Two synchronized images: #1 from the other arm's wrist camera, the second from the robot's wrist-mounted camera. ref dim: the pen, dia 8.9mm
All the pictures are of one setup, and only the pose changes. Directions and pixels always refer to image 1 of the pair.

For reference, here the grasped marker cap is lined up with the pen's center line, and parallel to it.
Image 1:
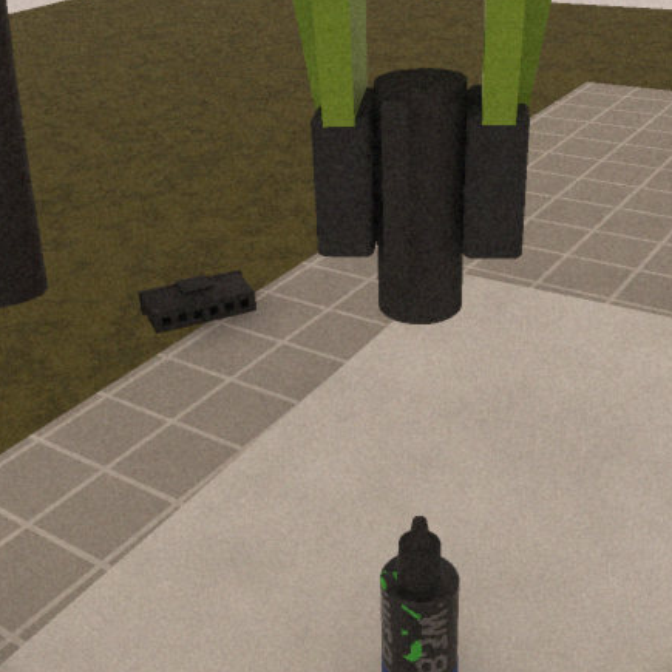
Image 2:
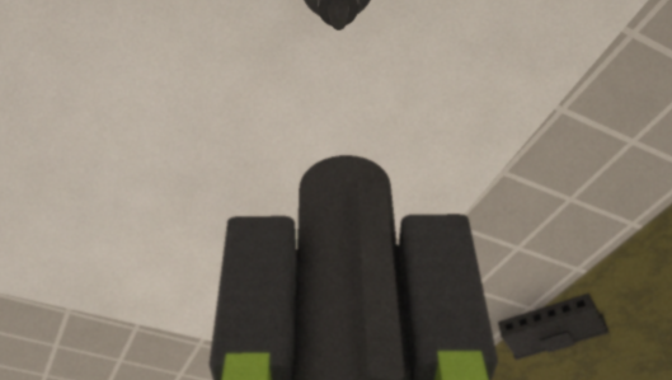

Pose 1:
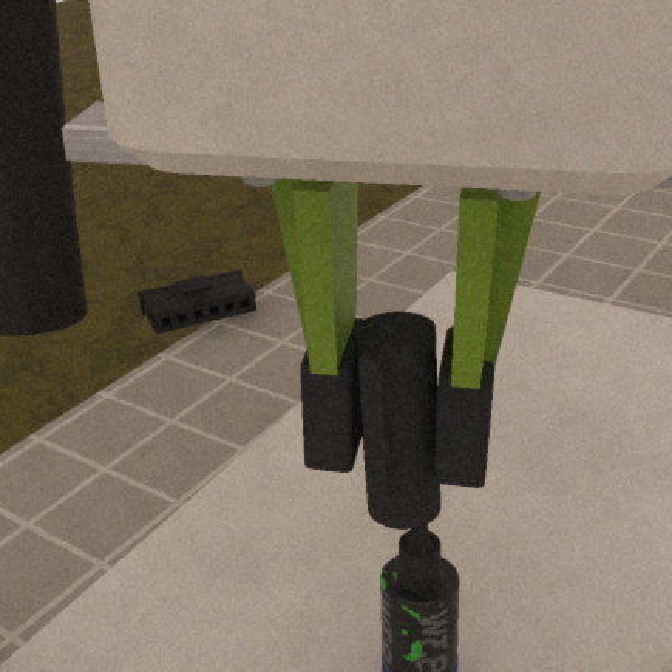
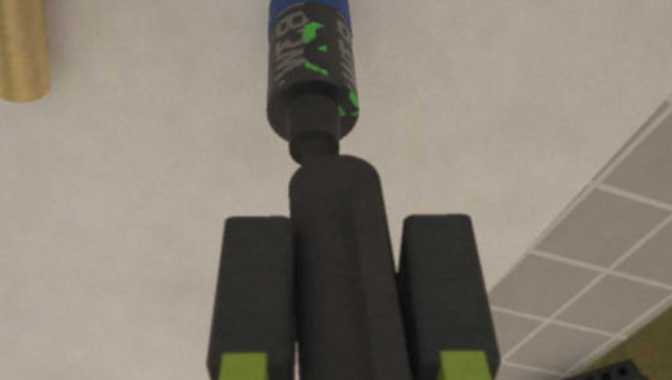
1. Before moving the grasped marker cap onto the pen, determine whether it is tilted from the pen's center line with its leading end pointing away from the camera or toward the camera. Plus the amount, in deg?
2.2 deg toward
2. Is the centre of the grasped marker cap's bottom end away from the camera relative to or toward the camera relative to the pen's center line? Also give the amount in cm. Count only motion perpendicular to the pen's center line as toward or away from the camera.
0.08 cm toward
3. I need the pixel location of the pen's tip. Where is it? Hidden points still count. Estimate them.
(419, 520)
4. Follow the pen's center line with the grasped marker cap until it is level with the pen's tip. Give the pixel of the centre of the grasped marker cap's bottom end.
(404, 522)
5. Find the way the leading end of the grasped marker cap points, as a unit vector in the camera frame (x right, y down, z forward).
[0.09, 0.89, 0.45]
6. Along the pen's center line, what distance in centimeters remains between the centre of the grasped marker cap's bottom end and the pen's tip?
0.37 cm
